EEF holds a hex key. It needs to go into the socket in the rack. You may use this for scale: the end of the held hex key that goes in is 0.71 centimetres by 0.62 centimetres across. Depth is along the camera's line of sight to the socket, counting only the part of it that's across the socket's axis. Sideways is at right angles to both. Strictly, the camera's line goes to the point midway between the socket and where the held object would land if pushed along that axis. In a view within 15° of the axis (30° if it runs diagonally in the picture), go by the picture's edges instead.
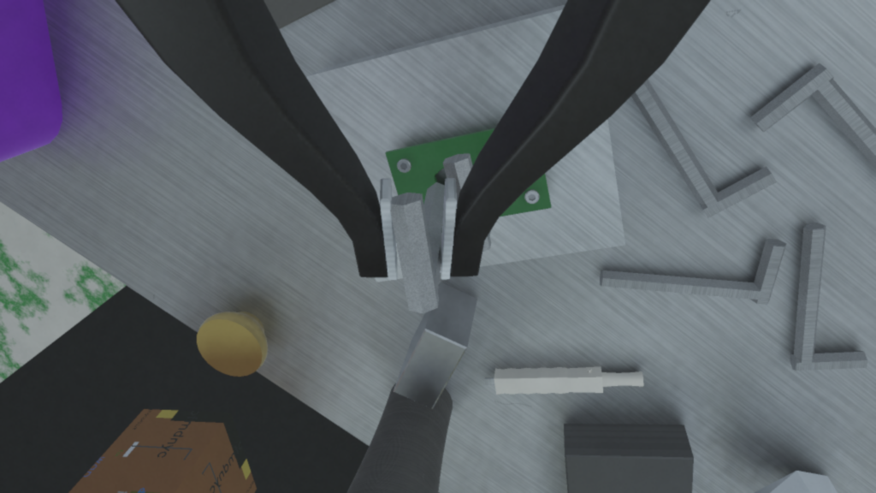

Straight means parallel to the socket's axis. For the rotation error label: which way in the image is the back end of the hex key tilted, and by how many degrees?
Right, 5°
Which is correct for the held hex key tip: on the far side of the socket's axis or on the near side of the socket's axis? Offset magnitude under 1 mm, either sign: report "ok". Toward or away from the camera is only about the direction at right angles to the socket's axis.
Near side
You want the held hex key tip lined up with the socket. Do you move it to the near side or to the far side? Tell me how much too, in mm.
Far side, 4 mm
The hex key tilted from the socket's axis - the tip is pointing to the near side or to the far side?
Far side
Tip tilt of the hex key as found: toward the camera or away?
As found, the tip is tilted 3° away from the camera.
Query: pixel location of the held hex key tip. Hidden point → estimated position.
(438, 192)
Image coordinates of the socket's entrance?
(445, 179)
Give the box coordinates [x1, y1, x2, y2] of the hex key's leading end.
[429, 183, 447, 201]
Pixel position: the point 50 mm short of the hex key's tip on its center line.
(425, 270)
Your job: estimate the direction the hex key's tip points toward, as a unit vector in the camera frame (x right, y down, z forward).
[0.07, -0.42, 0.90]
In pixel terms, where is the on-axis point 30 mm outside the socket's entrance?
(429, 214)
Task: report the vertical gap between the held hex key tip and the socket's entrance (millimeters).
21 mm
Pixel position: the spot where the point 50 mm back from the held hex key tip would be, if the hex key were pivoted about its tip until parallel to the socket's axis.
(401, 272)
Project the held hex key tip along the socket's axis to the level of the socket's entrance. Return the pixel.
(448, 170)
